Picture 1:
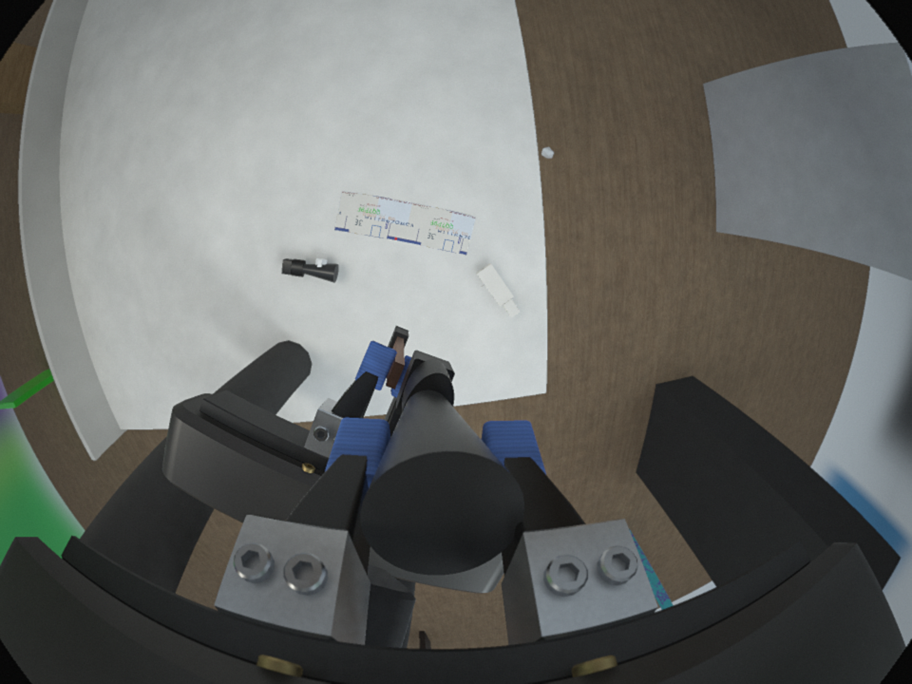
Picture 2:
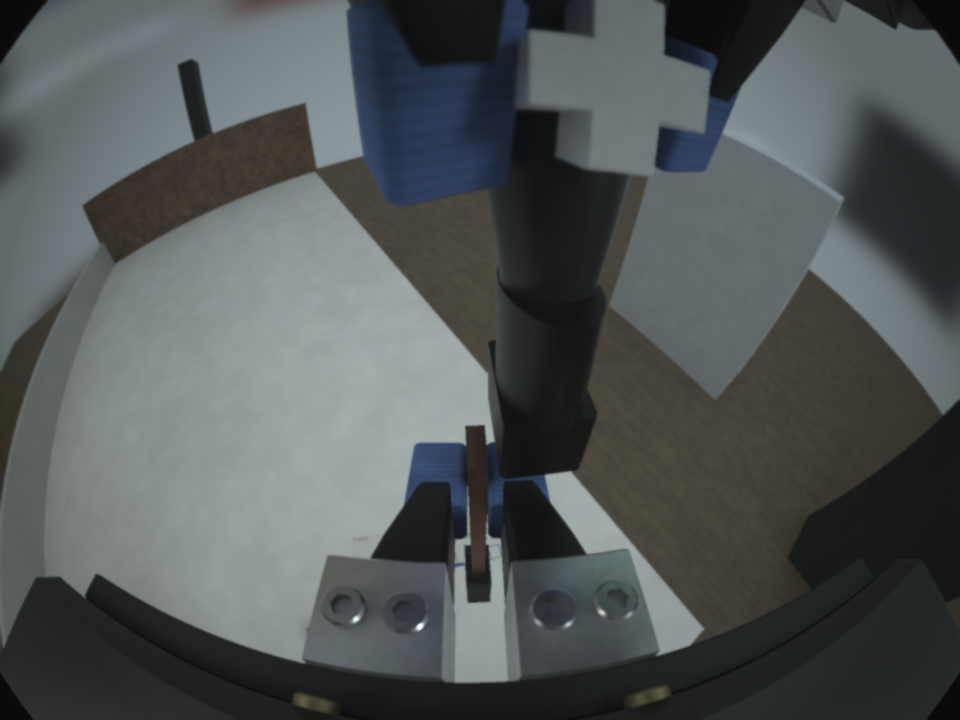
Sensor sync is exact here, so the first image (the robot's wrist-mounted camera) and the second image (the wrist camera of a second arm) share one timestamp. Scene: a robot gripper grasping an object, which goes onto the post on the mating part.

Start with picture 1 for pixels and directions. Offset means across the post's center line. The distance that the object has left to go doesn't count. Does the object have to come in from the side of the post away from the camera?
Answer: Yes

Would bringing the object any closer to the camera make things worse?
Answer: No

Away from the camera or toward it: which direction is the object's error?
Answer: Away from the camera.

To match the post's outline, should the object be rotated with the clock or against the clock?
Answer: with

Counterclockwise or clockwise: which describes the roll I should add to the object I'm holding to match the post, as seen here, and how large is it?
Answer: Clockwise, 2°.

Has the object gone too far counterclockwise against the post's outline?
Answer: Yes

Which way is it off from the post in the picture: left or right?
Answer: Right

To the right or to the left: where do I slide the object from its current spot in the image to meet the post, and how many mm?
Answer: To the left, 9.9 mm

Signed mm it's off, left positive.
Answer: -9.9 mm

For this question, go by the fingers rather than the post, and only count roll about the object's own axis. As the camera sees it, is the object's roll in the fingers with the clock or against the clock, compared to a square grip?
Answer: with the clock

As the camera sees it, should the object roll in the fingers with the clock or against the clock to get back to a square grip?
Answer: against the clock
